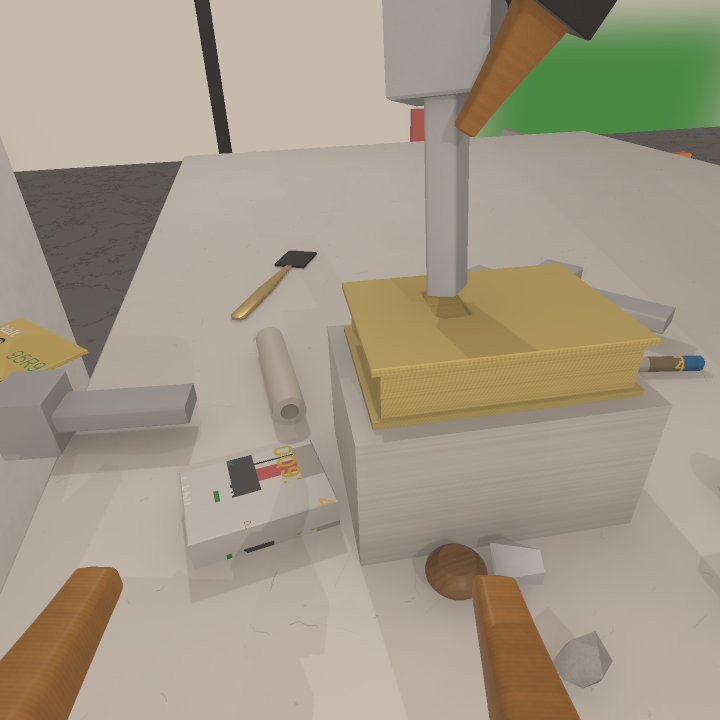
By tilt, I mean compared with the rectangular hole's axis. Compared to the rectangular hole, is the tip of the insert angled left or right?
Right.

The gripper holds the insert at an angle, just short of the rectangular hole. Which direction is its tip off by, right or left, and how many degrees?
Right, 4 degrees

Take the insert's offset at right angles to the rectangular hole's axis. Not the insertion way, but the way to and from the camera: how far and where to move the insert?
4.5 mm farther from the camera

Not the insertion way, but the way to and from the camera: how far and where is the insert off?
4.5 mm too close to the camera

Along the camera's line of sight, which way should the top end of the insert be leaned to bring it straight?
Toward the camera

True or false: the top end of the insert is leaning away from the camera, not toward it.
True

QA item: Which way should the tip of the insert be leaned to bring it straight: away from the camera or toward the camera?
The tip should be leaned 10° away from the camera.
